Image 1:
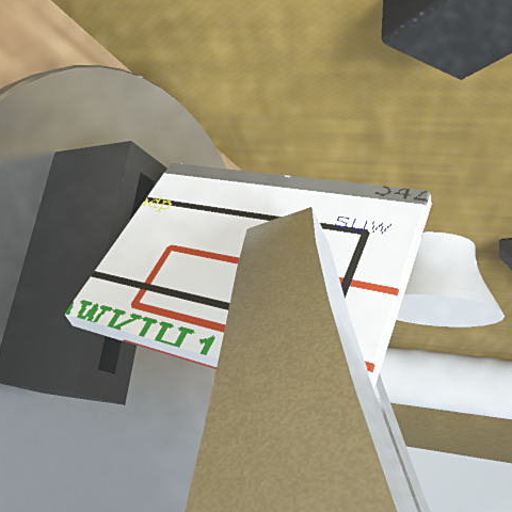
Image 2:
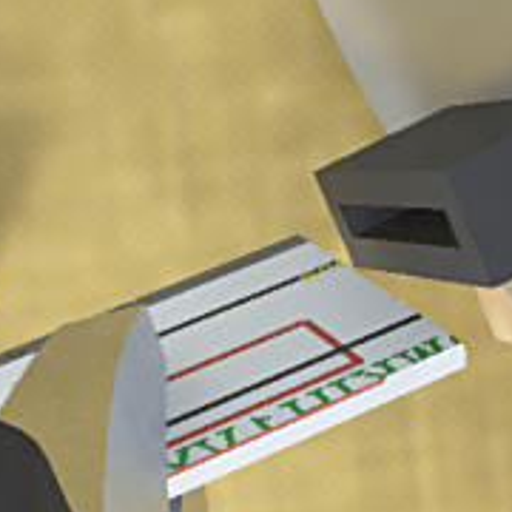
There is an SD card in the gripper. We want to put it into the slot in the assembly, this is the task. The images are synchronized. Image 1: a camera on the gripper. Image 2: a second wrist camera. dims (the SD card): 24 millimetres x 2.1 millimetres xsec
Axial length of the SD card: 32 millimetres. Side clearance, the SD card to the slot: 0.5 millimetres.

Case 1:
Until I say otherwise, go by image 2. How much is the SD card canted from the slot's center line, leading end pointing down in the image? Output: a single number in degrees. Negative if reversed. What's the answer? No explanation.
4
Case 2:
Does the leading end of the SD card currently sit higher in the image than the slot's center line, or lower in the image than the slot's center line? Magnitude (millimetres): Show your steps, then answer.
Leading end at [378, 294], slot at [393, 224]
Gap along the axis ≈ 2.8 mm
Pushed straight in, it lands at [408, 279]
Its miss has a component of 56.1 px down in the image
Scale that way ≈ 12.48 px/mm
Offset = 56.1 / 12.48 = 4.5 mm
Final answer: 4.5 mm lower
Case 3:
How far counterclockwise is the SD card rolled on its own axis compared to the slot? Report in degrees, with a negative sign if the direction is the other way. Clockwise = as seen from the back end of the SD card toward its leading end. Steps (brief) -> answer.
Across its leading end, its midline runs from [376, 283] to [379, 306]
Matched to the slot, that would run from [374, 282] to [382, 307]
So it's rolled about 23° clockwise
Final answer: -23
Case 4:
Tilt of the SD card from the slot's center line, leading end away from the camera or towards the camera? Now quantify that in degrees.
10° away
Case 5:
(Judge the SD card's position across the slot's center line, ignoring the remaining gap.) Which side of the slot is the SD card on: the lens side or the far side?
the far side
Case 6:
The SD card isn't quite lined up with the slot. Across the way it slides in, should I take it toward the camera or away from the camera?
toward
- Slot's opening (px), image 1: [128, 268]
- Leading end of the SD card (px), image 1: [125, 236]
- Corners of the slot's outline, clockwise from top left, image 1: [140, 171], [154, 181], [114, 374], [97, 369]
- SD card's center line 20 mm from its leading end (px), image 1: [281, 266]
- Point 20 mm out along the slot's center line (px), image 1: [273, 266]
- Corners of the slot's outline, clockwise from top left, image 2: [337, 203], [444, 208], [461, 248], [351, 237]
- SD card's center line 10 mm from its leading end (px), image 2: [272, 339]
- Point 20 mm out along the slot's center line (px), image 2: [169, 335]
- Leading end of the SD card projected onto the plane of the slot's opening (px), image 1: [106, 237]
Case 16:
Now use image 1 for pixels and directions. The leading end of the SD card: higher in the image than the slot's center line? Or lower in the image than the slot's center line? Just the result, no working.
Higher
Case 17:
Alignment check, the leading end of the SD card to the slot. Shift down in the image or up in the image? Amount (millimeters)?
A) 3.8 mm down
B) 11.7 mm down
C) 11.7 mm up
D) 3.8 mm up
A
